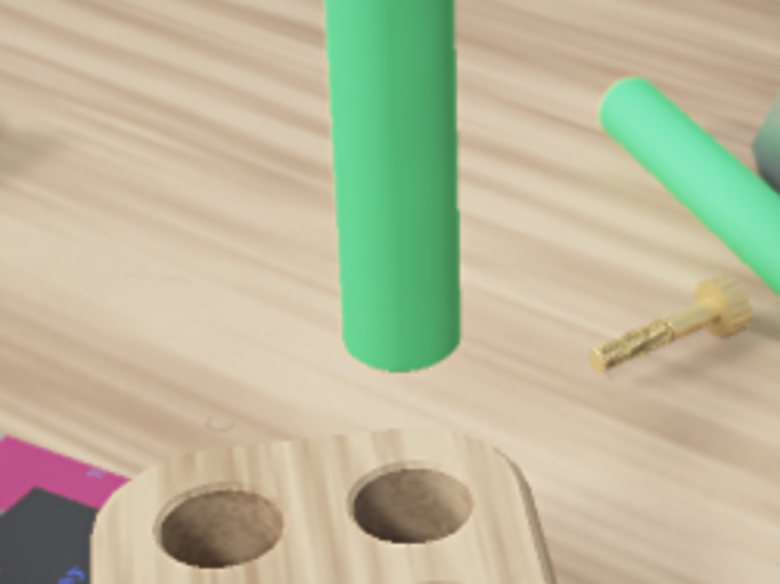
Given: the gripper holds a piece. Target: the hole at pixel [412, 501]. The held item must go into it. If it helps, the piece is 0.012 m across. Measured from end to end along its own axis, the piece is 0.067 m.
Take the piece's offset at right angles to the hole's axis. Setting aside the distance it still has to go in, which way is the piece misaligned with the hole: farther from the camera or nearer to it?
Farther

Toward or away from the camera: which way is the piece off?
Away from the camera
